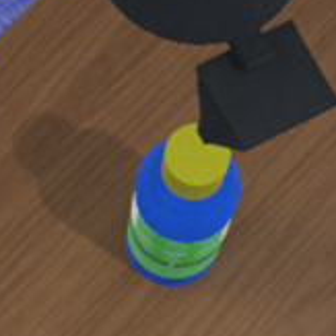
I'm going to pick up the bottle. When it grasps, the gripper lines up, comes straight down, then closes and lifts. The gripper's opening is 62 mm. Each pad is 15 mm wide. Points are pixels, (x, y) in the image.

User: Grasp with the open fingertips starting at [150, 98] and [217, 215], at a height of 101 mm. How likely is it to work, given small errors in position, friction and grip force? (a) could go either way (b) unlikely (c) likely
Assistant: c
